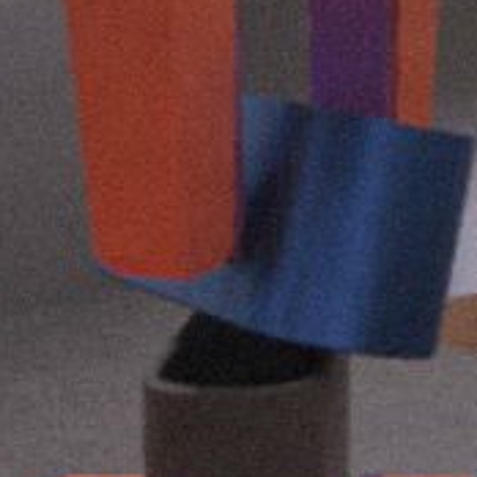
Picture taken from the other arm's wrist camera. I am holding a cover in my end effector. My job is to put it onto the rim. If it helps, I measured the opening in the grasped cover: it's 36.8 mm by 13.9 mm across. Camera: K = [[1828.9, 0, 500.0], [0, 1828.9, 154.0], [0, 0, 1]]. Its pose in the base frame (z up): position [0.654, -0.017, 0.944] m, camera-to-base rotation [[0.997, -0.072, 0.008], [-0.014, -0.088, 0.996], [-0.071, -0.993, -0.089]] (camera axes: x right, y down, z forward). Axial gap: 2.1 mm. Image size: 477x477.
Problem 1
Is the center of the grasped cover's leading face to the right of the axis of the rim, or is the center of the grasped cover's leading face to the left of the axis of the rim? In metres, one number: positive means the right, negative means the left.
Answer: 0.000
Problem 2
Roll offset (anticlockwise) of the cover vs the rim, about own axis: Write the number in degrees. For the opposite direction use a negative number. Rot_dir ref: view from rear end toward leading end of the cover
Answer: 35.2
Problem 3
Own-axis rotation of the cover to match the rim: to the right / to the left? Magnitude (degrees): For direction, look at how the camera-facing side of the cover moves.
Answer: 35.2 deg left
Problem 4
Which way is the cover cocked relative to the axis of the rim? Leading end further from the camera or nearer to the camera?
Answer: Nearer
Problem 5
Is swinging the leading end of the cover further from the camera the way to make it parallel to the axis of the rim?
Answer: Yes
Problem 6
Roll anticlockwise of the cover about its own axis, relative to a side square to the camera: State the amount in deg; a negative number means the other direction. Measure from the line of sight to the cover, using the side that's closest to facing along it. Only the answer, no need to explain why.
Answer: 30.0
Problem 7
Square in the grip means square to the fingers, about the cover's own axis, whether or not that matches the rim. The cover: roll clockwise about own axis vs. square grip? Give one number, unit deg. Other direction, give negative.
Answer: 32.9
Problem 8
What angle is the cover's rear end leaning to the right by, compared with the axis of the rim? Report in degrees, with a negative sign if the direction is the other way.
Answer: 11.3
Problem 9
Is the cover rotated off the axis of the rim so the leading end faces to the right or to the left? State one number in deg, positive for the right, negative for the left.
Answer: -11.3
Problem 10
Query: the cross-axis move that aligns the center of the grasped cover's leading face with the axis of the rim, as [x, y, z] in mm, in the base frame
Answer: [0.1, -2.4, 0.0]
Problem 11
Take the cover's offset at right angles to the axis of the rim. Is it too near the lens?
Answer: No
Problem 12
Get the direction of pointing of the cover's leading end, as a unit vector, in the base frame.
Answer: [-0.26, -0.08, -0.96]
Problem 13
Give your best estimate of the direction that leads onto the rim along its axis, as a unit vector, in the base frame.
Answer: [-0.07, 0.01, -1.00]
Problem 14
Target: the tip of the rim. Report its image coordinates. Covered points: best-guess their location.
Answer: (254, 342)
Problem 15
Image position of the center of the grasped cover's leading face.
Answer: (255, 310)
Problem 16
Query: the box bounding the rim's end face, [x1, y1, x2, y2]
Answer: [141, 300, 347, 395]
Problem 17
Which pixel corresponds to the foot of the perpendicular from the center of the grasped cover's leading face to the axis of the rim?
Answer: (253, 315)
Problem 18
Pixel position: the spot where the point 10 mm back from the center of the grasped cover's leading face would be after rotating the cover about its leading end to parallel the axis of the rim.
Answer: (254, 187)
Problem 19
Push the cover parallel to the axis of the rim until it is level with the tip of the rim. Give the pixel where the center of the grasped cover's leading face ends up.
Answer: (255, 335)
